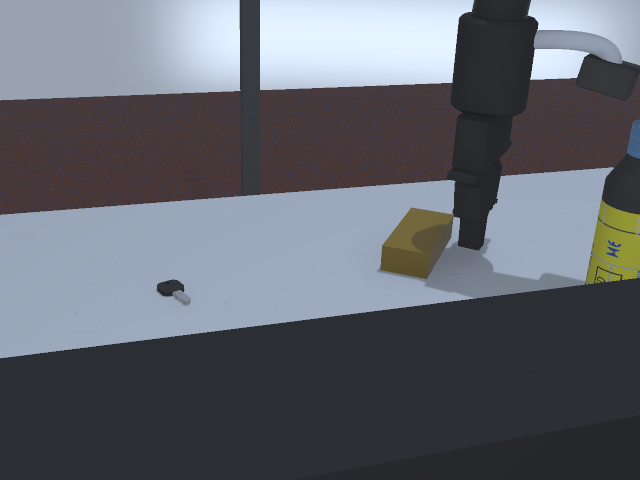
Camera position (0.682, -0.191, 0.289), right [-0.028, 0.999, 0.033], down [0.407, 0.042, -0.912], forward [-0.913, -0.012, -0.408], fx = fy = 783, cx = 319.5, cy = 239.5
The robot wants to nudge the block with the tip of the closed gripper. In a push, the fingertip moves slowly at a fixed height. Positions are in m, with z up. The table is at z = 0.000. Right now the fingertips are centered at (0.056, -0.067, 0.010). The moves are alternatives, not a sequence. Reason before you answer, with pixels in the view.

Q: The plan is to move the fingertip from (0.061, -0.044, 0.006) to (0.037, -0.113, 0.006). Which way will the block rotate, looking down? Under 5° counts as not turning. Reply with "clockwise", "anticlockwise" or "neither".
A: Center of mass: (418, 241)
Path: (498, 253) to (415, 238)
Looking along the push, its line passes 0.016 m right of the center of mass.
Pushing on the right turns it counterclockwise.
Answer: anticlockwise

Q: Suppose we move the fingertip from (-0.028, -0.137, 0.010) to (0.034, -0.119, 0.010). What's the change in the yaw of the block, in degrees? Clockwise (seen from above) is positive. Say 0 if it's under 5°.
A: Center of mass: (418, 241)
Path: (386, 206) to (410, 232)
The line of the push goes through the center of mass.
The fingertip meets that side 54° from head-on, so it slides along it, and the force ends up left of the center of mass.
That turns it clockwise.
Answer: 15

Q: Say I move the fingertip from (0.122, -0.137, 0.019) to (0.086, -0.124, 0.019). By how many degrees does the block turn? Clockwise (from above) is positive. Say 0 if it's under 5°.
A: Center of mass: (418, 241)
Path: (396, 266) to (409, 248)
The line of the push goes through the center of mass.
That leaves almost no lever to turn it.
Answer: 0

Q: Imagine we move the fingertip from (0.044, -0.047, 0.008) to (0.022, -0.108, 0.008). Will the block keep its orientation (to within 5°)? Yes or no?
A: Center of mass: (418, 241)
Path: (491, 242) to (420, 230)
Looking along the push, its line passes 0.031 m right of the center of mass.
Pushing on the right turns it counterclockwise.
Answer: No

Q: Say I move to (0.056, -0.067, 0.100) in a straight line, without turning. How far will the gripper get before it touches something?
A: Path of the gripper's tip: (470, 245) to (482, 146)
Height above the table: 0.010 m to 0.100 m
Nothing is in the way.
Answer: All the way

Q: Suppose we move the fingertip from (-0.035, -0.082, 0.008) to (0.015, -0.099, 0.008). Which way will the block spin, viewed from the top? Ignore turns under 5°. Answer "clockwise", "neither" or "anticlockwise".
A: Center of mass: (418, 241)
Path: (442, 208) to (429, 227)
The line of the push goes through the center of mass.
That leaves almost no lever to turn it.
Answer: neither
